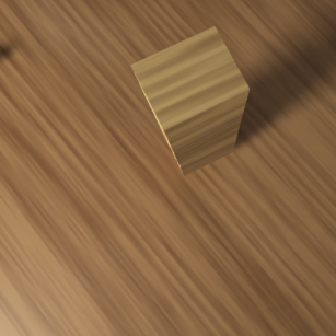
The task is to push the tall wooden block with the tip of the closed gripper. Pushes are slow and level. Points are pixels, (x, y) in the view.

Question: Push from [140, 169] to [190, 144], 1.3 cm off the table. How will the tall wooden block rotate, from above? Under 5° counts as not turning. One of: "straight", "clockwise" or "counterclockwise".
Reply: straight
